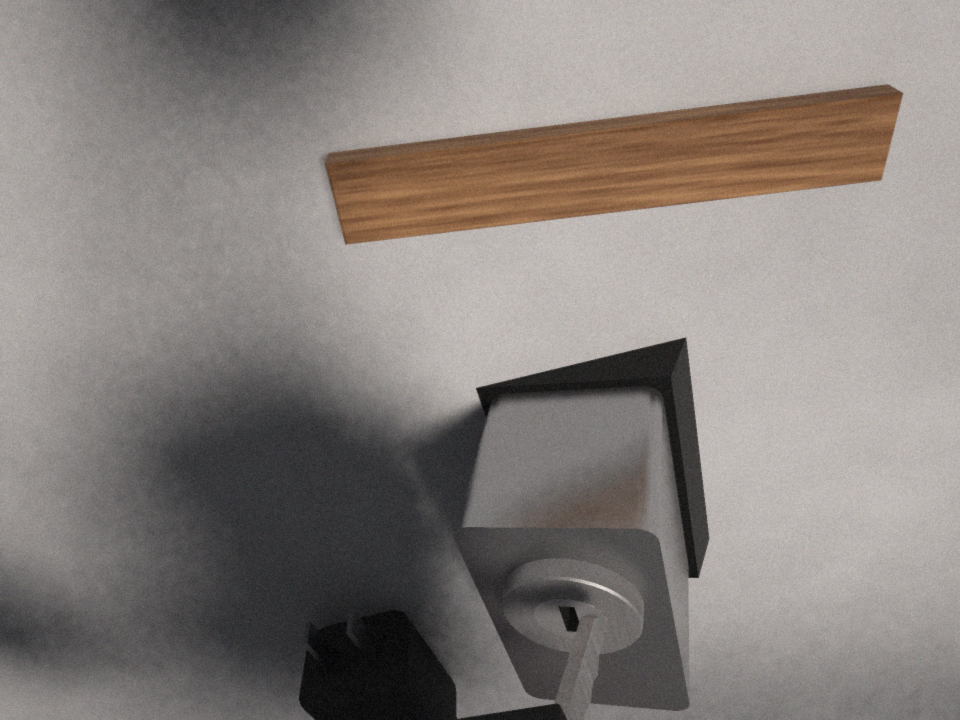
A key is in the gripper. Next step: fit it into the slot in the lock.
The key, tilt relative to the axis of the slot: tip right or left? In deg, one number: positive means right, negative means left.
9
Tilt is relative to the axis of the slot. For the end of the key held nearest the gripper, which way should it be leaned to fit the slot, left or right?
right
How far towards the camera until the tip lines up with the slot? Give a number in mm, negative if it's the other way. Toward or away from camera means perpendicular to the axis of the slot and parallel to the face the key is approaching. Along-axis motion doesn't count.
-10.9
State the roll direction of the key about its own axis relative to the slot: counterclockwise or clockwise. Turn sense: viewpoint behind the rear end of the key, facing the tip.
counterclockwise
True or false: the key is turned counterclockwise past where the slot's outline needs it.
True
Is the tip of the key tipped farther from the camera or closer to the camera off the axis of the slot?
farther
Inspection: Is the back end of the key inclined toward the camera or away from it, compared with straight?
The back end is inclined 6° toward the camera.
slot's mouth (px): [570, 619]
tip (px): [597, 619]
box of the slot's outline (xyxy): [557, 605, 582, 632]
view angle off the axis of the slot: 61°
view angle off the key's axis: 55°
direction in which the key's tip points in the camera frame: [0.36, -0.54, 0.76]
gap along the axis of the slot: 5.2 mm
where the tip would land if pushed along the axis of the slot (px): [599, 592]
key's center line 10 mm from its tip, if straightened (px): [591, 675]
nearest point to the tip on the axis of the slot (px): [567, 645]
